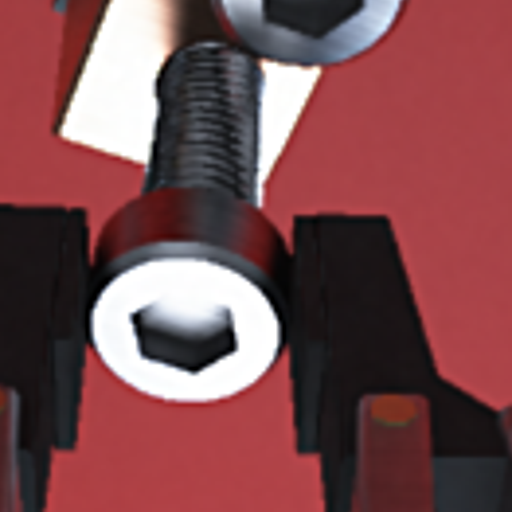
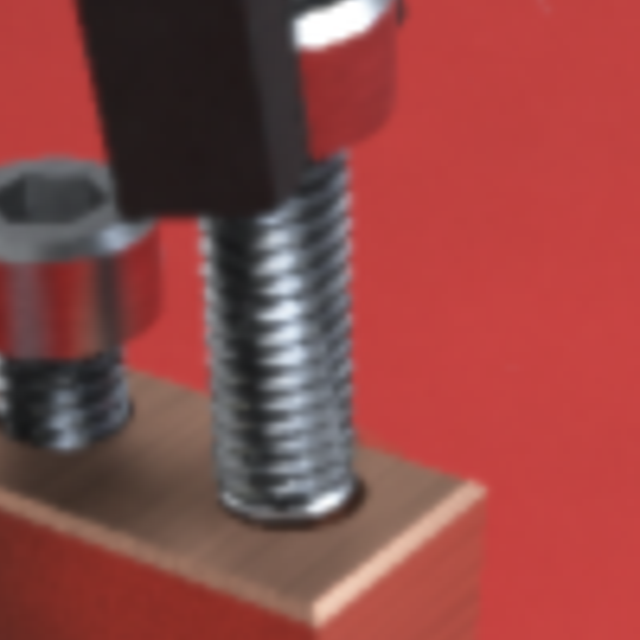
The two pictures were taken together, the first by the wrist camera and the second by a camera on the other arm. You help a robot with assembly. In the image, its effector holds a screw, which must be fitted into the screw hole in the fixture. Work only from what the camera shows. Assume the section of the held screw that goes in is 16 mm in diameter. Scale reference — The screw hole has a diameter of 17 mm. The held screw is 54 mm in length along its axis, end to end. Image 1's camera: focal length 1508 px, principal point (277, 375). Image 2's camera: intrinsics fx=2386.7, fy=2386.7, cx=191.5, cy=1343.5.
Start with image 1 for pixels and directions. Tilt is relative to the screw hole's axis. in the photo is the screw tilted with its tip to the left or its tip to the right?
right
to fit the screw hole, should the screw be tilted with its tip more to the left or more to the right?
left
